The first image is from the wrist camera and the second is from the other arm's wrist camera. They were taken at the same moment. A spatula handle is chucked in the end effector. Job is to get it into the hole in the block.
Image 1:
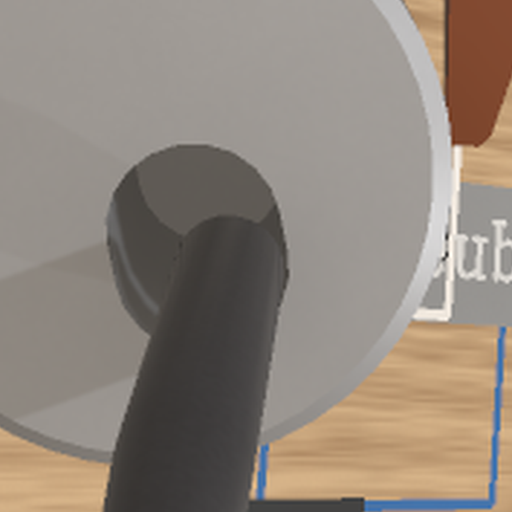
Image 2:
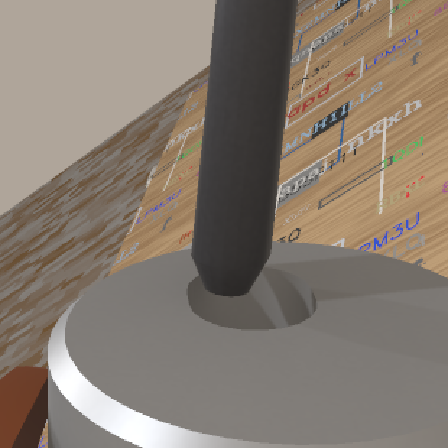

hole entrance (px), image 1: [197, 248]
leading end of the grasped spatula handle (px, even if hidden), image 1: [231, 269]
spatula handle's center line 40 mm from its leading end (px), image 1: [181, 478]
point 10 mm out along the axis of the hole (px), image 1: [193, 282]
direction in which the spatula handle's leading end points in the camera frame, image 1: [0.11, -0.13, 0.98]
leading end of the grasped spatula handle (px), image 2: [228, 285]
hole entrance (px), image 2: [251, 295]
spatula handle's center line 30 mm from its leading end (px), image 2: [254, 33]
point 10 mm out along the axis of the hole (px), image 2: [254, 213]
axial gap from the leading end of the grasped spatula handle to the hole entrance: 0.4 mm
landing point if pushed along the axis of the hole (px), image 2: [228, 288]
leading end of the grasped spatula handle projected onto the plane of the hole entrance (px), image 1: [231, 267]

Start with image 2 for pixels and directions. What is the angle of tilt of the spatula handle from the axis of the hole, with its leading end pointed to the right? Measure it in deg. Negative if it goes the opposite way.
-4

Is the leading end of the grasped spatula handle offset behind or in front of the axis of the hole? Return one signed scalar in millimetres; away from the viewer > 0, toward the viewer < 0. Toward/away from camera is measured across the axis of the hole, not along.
1.8

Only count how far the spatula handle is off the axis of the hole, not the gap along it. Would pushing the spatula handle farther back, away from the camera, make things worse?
Yes

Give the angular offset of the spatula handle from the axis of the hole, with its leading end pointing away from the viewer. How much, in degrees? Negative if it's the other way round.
-3

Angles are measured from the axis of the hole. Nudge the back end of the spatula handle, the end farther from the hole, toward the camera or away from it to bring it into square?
Toward the camera

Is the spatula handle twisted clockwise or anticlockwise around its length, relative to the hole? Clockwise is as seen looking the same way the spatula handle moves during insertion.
clockwise

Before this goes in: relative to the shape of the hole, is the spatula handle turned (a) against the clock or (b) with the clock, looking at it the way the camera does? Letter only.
b

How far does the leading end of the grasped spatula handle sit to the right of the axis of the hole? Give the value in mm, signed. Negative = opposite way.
-2.7

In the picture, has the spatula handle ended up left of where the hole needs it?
Yes

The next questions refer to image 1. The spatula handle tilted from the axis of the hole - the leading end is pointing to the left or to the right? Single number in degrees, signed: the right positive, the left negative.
4

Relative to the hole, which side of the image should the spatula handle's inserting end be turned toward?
Left

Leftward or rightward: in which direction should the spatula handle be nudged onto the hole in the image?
Leftward

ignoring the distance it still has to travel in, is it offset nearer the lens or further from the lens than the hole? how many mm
further from the lens, 1.4 mm

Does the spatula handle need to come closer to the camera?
Yes.
